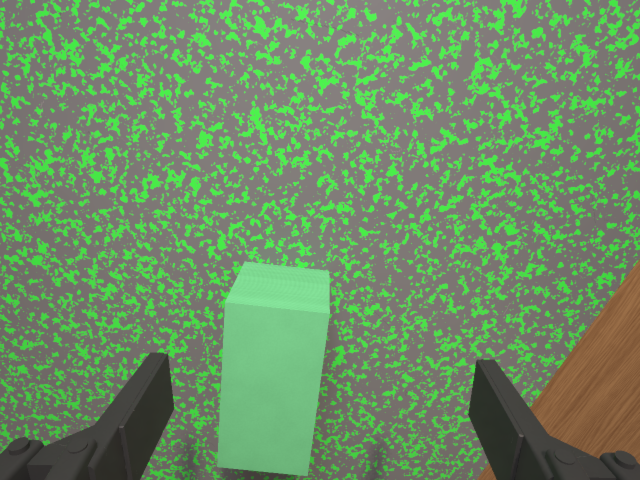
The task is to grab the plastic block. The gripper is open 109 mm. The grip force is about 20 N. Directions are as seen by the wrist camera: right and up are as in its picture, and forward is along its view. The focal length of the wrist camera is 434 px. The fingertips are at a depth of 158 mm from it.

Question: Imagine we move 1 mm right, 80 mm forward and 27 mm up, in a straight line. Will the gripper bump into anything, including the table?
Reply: No.

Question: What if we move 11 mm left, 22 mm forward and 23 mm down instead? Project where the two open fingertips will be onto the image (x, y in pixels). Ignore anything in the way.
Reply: [163, 419] and [427, 424]

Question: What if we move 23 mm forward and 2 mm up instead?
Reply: [190, 359] and [452, 364]

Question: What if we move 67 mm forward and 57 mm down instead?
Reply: [215, 449] and [426, 454]
